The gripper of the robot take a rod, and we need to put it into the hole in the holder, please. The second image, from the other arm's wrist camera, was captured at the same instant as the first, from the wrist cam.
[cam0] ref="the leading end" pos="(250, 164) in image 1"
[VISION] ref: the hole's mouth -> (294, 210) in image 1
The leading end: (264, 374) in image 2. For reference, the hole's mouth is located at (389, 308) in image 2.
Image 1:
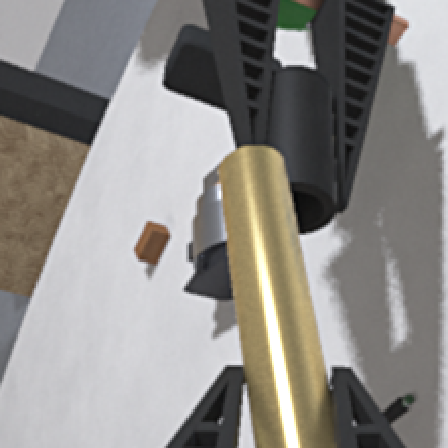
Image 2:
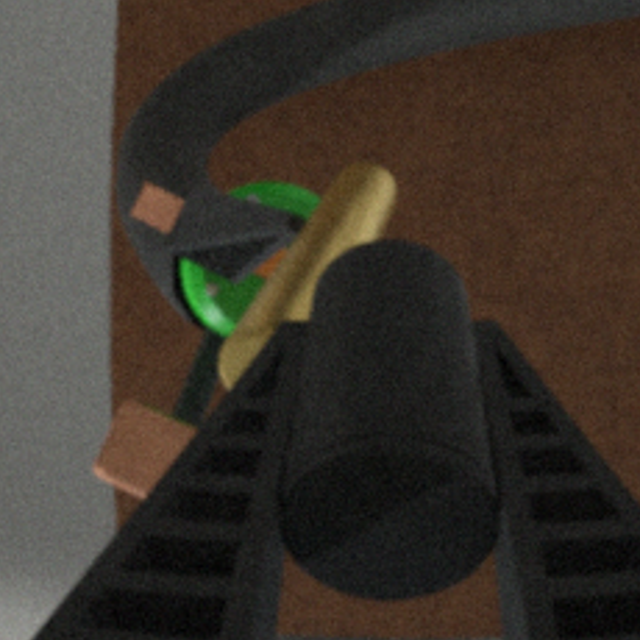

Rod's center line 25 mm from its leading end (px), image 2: (296, 316)
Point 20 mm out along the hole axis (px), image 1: (293, 262)
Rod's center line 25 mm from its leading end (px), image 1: (262, 236)
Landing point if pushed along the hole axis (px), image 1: (251, 151)

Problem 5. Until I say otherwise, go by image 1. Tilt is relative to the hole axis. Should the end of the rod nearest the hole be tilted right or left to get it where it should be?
right
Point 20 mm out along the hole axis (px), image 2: (389, 255)
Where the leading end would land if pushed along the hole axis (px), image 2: (260, 390)

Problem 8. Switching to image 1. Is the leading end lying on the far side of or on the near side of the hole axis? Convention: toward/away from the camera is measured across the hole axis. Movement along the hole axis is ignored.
Near side

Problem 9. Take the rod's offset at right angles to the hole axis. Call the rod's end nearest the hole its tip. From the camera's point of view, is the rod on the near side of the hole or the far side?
The near side.
